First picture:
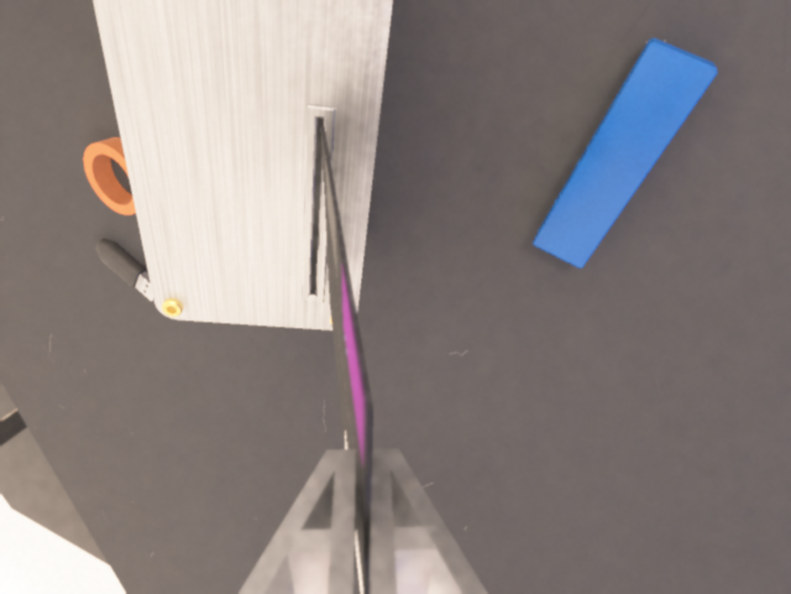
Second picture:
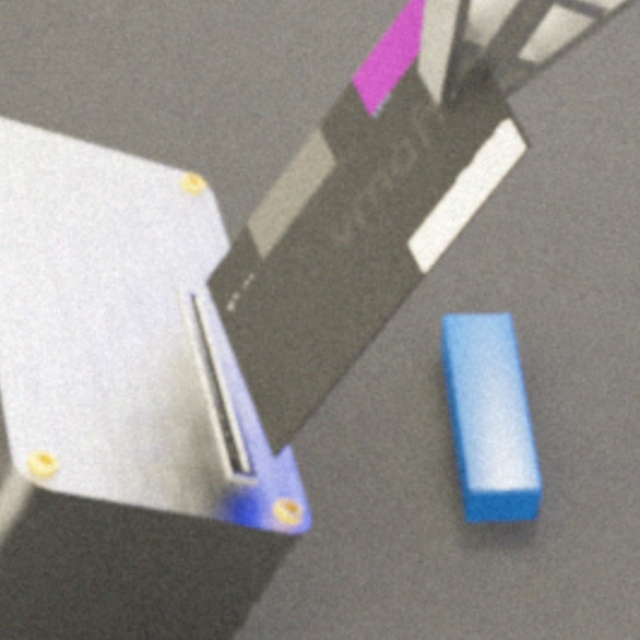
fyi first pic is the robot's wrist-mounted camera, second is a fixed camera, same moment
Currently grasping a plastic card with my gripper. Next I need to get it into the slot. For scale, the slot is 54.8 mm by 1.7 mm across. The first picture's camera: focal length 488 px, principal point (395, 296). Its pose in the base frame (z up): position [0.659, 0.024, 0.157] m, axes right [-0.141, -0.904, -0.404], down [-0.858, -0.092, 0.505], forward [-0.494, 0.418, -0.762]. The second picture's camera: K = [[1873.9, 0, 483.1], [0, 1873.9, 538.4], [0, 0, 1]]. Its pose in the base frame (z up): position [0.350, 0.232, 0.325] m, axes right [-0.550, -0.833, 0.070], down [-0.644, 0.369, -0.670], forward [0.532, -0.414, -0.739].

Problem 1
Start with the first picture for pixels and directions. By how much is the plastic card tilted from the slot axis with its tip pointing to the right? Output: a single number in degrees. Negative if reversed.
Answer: -7

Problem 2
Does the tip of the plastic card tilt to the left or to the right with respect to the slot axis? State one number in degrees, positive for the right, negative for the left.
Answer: -7

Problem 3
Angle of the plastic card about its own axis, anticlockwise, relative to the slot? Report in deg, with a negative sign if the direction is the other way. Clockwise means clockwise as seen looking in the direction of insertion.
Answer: 5

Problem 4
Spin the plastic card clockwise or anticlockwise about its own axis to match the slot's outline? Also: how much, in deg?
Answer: Clockwise, 5 degrees

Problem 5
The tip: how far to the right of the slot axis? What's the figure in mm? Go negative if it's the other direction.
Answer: 3.3
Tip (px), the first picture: (327, 225)
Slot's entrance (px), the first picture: (316, 218)
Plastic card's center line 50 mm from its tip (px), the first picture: (343, 353)
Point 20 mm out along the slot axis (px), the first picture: (309, 257)
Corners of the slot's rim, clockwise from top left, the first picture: (316, 120), (323, 121), (315, 294), (310, 294)
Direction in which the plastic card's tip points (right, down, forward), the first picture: [-0.17, -0.61, 0.77]
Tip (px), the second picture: (238, 367)
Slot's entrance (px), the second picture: (217, 377)
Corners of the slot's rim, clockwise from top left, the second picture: (191, 295), (198, 296), (245, 466), (238, 465)
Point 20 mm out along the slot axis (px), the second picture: (257, 307)
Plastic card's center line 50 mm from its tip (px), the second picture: (371, 194)
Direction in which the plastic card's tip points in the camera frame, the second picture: [-0.59, 0.65, 0.48]
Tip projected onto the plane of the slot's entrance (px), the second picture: (230, 380)
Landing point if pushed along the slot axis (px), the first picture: (328, 218)

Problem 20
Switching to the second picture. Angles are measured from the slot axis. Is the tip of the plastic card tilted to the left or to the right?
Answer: The tip is tilted to the left.
